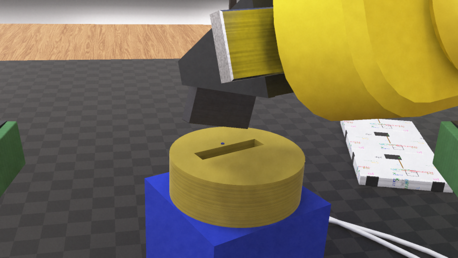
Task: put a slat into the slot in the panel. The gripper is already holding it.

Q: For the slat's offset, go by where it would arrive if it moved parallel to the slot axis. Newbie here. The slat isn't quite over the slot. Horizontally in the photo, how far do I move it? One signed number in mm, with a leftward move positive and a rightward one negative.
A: -7.7 mm
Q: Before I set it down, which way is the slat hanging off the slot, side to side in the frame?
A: Left
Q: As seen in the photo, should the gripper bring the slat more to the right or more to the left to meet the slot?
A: It should bring it more to the right.
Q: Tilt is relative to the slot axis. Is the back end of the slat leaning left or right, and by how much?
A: Right, 11°
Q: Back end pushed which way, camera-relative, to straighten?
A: Toward the camera.
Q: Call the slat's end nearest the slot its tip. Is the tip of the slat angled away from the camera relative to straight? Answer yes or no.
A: no
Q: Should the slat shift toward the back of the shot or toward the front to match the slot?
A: Toward the back
